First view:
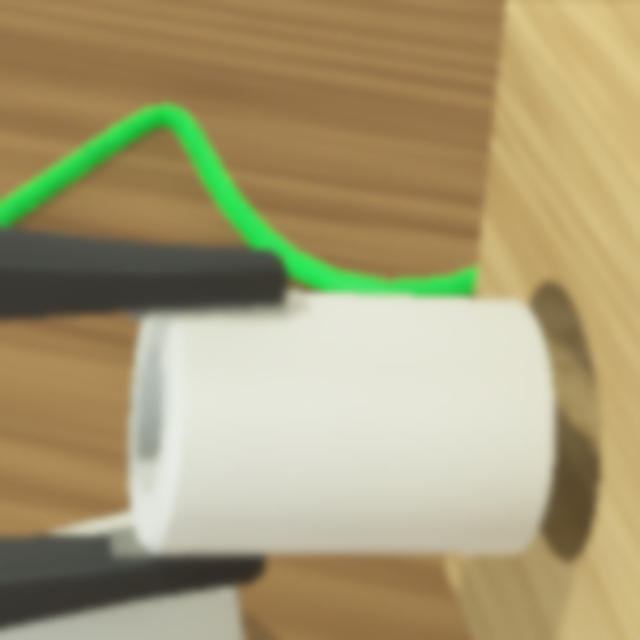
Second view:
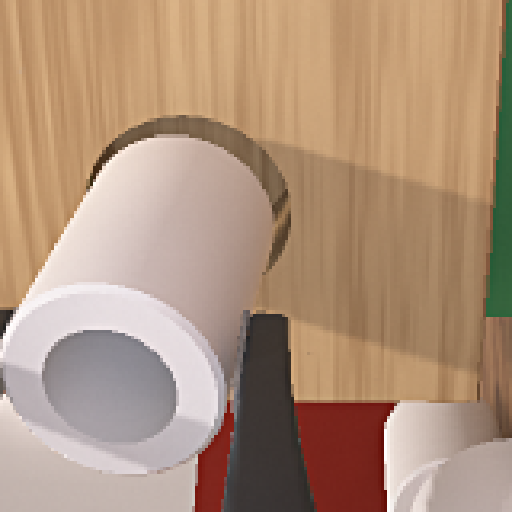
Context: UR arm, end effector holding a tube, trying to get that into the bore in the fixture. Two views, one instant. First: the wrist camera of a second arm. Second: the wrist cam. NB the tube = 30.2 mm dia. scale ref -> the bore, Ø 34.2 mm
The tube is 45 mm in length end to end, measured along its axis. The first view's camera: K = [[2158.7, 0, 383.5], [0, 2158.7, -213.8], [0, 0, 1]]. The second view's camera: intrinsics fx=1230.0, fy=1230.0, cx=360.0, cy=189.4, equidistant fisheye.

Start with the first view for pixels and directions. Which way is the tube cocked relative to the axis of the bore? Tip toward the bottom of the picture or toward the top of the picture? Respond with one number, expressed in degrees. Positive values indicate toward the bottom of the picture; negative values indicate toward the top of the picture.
4

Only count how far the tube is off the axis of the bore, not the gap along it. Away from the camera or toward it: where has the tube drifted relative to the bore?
Toward it

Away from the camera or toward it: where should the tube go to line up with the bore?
Away from it

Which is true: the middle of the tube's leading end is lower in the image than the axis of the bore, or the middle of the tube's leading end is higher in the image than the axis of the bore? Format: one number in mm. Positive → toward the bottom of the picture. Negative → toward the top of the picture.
0.5

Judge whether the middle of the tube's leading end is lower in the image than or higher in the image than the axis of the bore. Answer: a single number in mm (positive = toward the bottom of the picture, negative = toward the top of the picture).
0.5

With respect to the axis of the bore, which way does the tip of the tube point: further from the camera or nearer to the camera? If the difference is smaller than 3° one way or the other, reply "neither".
neither

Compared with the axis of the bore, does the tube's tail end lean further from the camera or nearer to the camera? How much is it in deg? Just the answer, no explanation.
2° nearer
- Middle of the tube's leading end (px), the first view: (511, 425)
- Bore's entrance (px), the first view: (556, 418)
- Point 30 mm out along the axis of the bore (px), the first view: (323, 431)
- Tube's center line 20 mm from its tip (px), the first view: (356, 422)
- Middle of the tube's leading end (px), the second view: (180, 222)
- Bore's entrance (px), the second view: (187, 212)
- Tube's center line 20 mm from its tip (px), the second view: (152, 286)
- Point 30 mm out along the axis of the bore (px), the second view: (162, 308)
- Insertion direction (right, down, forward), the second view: [0.00, -0.44, 0.90]
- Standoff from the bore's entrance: 6.3 mm
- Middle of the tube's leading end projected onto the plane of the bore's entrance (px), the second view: (185, 204)
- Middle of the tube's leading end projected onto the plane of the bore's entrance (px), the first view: (559, 423)

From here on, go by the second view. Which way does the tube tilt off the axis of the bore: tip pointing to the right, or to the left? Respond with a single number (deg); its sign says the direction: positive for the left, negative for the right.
-4

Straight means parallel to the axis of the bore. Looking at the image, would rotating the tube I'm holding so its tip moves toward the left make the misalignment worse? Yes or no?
No

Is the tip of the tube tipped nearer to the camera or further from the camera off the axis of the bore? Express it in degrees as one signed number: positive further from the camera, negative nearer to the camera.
-1
